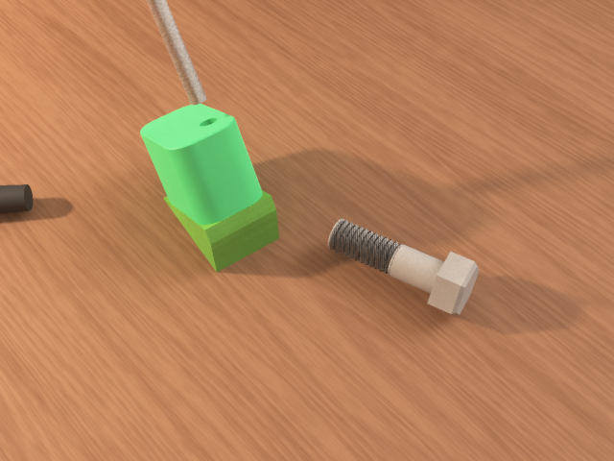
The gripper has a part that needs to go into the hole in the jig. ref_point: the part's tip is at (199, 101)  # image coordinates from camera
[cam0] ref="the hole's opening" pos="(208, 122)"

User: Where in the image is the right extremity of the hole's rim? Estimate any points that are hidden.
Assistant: (217, 118)
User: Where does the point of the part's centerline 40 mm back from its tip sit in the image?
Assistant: (163, 16)
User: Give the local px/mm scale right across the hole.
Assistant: 2.2
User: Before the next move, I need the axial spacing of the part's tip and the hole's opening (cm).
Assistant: 1.0 cm
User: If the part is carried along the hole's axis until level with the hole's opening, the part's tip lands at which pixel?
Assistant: (207, 122)
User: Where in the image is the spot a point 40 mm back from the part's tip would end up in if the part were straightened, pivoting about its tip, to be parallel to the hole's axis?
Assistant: (165, 14)
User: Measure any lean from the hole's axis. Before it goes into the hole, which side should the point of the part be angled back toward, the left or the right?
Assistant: It should be angled back toward the left.
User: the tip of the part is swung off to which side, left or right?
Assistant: right
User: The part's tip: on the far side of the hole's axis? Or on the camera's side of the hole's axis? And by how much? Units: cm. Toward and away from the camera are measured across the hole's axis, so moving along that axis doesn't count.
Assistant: Far side, 0.1 cm
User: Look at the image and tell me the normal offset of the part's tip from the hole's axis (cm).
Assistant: 0.1 cm
